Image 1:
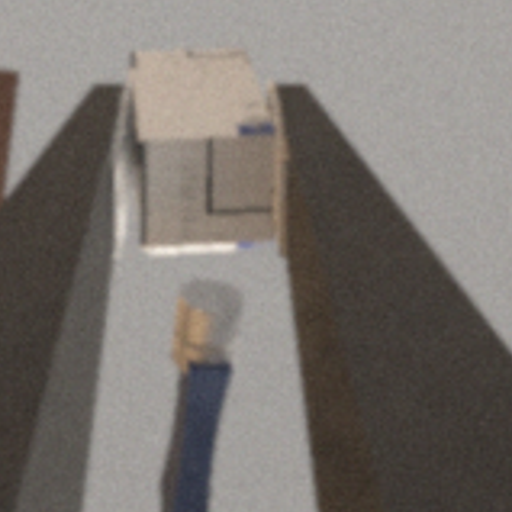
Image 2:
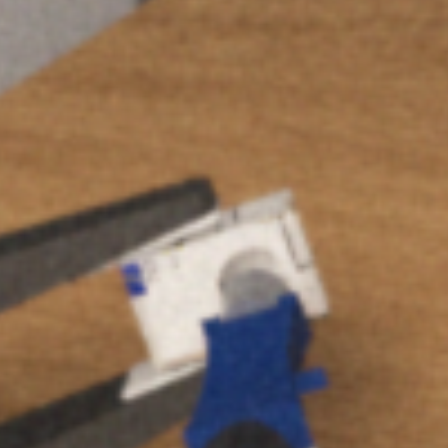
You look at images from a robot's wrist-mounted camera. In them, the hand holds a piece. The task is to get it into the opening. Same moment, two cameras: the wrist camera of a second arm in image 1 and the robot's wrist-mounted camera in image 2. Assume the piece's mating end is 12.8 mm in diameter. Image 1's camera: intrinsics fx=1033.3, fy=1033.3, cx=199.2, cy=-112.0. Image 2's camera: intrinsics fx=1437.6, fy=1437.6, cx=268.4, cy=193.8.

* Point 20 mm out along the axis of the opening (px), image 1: (195, 279)
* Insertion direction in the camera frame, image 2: [-0.03, -0.20, 0.98]
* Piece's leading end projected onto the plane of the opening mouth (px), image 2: (254, 265)
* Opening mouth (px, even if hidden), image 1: (195, 184)
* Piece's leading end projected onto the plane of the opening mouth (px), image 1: (212, 180)
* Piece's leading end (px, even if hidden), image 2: (257, 301)
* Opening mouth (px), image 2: (254, 282)
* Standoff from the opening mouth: 24.7 mm
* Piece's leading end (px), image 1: (211, 296)
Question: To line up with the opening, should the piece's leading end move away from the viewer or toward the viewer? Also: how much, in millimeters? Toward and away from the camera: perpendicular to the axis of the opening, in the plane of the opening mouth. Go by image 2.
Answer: Away, 3.5 mm
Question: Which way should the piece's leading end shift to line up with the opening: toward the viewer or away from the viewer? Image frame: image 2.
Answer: Away
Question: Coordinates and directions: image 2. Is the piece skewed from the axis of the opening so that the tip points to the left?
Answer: No
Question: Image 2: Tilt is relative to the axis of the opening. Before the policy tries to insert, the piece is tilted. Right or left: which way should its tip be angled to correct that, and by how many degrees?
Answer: Left, 3 degrees
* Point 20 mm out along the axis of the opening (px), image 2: (257, 313)
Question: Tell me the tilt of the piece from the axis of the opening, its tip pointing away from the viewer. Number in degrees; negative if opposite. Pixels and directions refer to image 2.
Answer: -8
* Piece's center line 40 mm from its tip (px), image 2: (250, 417)
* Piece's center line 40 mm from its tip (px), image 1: (187, 483)
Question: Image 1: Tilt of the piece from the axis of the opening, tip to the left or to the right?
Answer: Right
